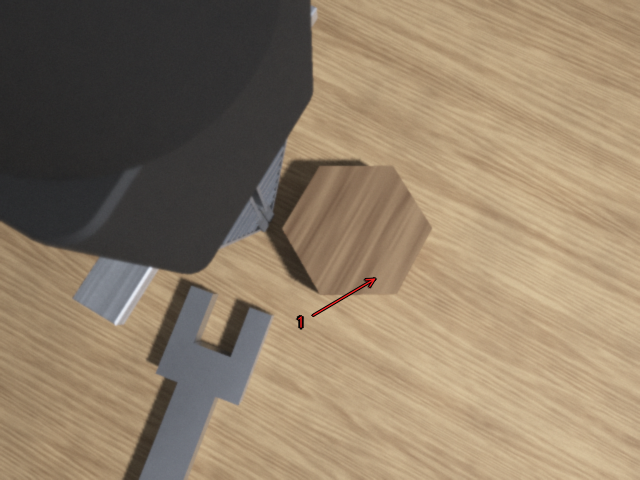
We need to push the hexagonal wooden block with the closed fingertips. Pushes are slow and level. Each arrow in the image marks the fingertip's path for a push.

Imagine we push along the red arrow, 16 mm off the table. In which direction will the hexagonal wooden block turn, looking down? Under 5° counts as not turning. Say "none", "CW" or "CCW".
CCW
